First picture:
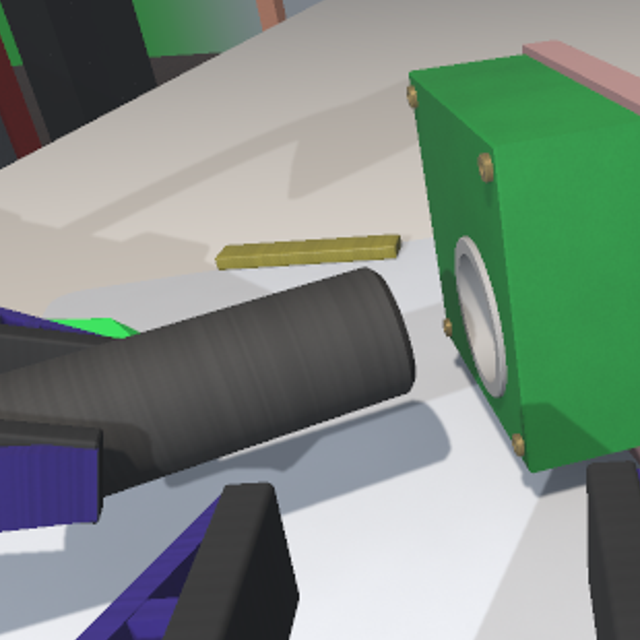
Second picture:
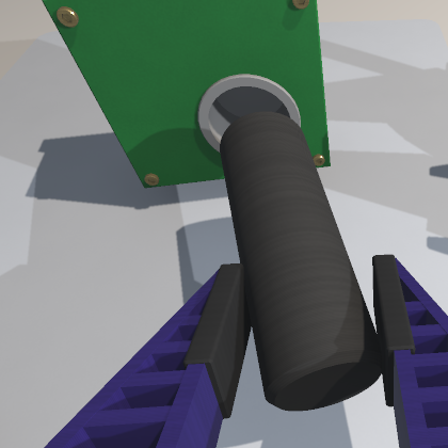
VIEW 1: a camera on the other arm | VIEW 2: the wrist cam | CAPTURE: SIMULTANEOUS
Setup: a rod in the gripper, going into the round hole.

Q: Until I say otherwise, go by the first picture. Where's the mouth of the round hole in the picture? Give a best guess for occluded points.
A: [476, 319]

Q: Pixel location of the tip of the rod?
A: [393, 328]

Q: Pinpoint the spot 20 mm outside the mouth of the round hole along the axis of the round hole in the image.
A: [399, 335]

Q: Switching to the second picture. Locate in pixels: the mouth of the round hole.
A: [250, 123]

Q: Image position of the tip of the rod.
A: [263, 145]

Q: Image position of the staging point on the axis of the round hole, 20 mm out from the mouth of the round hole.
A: [251, 154]

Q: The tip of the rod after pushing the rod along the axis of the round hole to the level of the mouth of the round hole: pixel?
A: [261, 112]

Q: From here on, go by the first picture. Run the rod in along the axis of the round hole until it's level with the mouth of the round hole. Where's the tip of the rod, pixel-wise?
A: [479, 310]

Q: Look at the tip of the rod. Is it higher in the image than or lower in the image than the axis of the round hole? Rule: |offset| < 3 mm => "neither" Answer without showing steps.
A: neither

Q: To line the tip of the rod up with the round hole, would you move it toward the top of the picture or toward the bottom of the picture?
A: down

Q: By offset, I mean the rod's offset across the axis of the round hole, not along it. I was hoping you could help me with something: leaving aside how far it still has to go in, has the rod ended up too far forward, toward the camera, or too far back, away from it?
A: forward

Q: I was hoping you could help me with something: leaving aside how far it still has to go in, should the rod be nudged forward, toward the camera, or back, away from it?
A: back

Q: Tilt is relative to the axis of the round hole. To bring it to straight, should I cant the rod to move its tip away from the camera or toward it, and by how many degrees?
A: Tip toward the camera, 6°

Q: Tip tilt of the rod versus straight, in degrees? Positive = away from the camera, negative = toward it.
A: +6°

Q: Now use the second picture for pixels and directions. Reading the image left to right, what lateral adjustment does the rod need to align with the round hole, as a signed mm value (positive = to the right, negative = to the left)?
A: -4 mm

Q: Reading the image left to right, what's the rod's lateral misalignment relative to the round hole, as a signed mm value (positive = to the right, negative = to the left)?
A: +4 mm
